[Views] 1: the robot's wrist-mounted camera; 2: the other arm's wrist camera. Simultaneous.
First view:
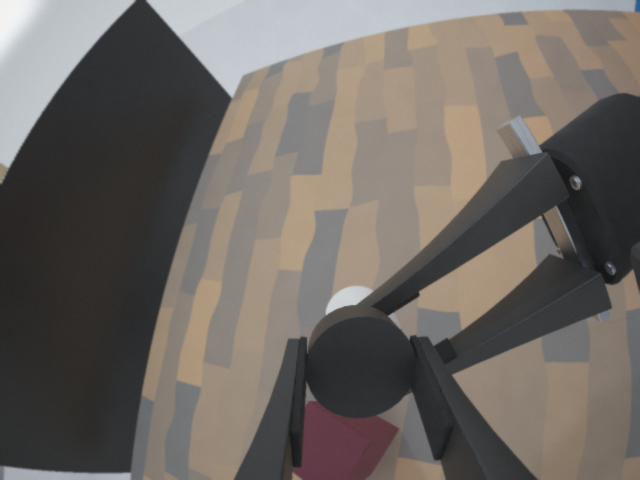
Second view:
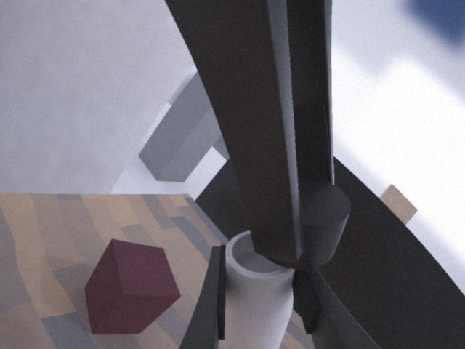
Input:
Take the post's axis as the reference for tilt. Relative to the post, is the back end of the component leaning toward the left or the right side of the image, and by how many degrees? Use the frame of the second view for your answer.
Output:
Toward the right side, 3 degrees

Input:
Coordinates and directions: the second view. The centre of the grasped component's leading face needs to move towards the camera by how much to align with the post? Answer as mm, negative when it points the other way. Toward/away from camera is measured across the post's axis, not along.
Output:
5

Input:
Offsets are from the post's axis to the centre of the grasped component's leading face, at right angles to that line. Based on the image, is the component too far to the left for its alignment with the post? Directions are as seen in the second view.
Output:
No

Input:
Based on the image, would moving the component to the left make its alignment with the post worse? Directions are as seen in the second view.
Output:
No

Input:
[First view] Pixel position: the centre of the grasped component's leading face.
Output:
(355, 350)

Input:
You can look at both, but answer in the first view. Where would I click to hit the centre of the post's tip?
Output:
(377, 368)

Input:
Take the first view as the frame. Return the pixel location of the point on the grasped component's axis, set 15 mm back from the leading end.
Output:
(360, 366)

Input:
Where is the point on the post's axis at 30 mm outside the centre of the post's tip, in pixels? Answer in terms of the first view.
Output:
(395, 413)

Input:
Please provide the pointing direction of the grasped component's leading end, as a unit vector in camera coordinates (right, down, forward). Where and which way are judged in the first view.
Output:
[0.01, 0.01, 1.00]

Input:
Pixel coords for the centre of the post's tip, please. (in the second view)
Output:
(261, 250)

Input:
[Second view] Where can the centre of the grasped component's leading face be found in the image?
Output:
(294, 238)

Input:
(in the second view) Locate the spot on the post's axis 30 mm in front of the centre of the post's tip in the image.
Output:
(268, 173)

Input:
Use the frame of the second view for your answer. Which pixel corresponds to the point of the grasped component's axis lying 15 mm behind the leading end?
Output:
(303, 203)

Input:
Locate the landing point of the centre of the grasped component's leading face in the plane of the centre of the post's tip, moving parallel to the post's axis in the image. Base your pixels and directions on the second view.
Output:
(292, 246)

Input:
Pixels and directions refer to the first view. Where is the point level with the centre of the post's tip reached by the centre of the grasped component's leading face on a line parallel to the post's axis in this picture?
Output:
(354, 346)
